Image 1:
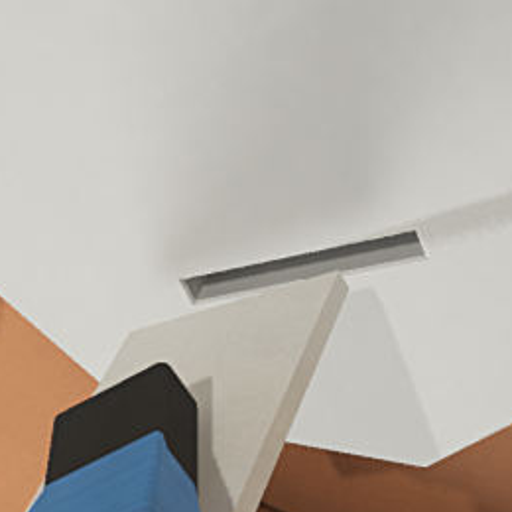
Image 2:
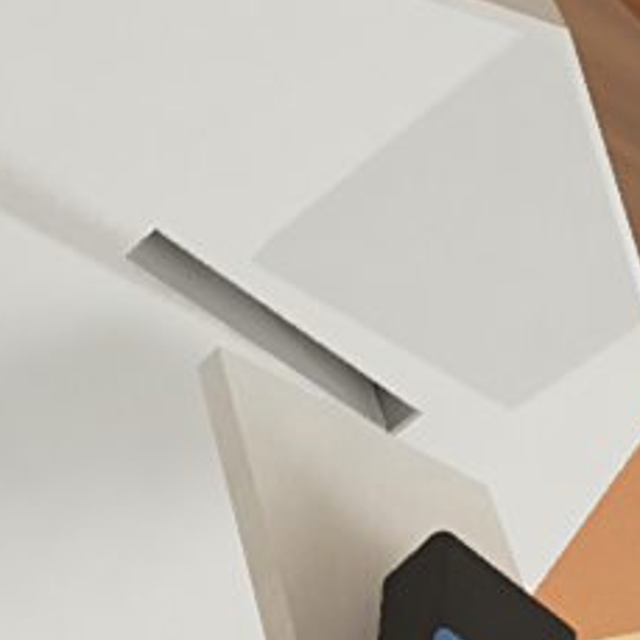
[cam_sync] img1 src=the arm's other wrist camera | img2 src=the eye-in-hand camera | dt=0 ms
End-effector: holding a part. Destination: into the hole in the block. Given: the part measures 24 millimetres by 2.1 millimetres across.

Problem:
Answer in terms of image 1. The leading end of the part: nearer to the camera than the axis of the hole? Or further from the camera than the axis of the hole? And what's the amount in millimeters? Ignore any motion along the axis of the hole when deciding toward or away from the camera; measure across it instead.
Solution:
Further, 4 mm
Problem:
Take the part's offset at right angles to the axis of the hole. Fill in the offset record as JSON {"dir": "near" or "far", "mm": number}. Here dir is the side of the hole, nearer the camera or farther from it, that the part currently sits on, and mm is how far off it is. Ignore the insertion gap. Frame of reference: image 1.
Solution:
{"dir": "far", "mm": 4}
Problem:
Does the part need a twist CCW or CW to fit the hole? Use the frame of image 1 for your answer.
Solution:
It needs a 5° twist CW.
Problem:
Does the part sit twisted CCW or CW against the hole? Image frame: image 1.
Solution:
It sits twisted 5° CCW.
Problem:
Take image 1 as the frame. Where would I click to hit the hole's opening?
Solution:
x=298, y=269
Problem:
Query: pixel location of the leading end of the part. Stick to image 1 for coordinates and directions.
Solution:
x=234, y=309
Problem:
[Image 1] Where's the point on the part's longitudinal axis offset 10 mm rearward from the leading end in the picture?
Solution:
x=199, y=378
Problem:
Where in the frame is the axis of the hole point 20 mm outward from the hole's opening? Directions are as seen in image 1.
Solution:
x=232, y=410
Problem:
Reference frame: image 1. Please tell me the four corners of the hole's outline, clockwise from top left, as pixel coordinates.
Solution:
x=182, y=280, x=414, y=232, x=425, y=257, x=194, y=302
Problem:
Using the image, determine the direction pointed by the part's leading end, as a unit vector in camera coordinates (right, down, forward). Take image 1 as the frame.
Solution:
[0.33, -0.68, 0.65]
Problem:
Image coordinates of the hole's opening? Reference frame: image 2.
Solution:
x=281, y=341
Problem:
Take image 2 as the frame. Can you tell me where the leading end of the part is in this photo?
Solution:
x=350, y=428
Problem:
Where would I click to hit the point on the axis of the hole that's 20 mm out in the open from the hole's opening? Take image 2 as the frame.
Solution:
x=346, y=565
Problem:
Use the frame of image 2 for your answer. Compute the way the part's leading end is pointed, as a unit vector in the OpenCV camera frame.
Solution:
[-0.26, -0.76, 0.60]
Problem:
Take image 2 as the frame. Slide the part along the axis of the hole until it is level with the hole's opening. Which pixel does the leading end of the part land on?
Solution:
x=335, y=378
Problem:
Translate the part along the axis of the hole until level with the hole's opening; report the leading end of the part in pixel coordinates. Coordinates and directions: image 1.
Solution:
x=249, y=279
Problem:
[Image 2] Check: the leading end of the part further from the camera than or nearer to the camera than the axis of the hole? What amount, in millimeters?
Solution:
Further, 4 mm
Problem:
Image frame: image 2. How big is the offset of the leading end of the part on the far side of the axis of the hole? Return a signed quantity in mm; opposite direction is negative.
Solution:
+4
